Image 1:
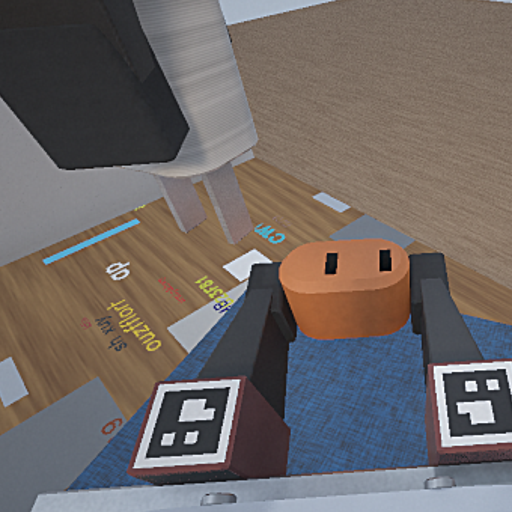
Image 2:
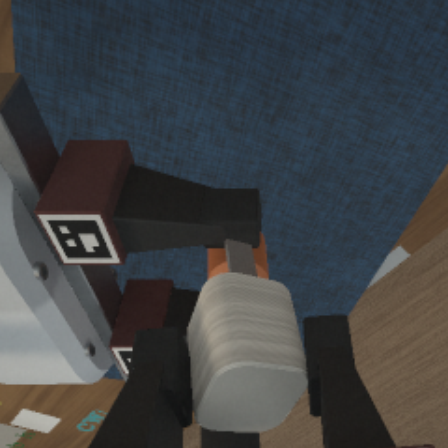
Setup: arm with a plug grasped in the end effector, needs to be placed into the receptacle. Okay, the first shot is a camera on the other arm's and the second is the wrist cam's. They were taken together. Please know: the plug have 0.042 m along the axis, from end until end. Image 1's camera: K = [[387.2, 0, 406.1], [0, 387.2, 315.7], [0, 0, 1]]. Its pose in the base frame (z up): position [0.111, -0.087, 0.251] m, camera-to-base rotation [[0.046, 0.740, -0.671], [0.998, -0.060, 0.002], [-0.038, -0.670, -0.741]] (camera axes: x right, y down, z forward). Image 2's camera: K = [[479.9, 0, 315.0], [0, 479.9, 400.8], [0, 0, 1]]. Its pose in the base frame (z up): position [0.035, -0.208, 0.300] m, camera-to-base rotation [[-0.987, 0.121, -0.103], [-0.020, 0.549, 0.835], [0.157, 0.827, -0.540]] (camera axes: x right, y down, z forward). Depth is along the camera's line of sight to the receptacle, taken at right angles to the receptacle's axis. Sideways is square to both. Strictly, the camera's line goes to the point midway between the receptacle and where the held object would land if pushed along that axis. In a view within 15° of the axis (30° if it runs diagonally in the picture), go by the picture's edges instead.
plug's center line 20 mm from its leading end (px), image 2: (239, 322)
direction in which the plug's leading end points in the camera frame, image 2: [-0.20, -0.83, 0.52]

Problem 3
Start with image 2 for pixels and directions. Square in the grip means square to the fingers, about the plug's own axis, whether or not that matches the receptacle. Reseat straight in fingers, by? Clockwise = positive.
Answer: -28°

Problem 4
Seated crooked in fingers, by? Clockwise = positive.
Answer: +28°

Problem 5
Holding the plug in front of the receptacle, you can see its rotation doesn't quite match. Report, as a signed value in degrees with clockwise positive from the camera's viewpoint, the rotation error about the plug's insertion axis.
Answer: +25 degrees
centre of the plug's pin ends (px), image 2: (229, 263)
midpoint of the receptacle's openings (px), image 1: (358, 261)

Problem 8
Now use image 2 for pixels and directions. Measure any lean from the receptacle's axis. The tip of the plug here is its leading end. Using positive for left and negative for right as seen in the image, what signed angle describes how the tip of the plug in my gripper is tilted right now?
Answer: 4°

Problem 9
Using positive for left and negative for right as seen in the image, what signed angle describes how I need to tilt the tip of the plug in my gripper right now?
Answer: -4°
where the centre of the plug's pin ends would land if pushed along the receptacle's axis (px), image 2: (228, 236)
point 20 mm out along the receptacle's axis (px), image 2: (242, 363)
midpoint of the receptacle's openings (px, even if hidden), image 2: (239, 313)
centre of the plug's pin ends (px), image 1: (218, 231)
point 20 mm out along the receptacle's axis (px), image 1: (346, 185)

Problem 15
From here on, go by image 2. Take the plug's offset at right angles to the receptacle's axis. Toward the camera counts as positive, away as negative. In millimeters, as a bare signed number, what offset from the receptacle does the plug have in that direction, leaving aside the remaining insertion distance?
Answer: 28.9
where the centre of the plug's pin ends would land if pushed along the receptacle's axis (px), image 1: (235, 266)

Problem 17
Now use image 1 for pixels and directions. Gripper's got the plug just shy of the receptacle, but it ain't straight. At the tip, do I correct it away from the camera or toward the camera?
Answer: Away

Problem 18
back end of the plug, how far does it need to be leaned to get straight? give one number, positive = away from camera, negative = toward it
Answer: -4°
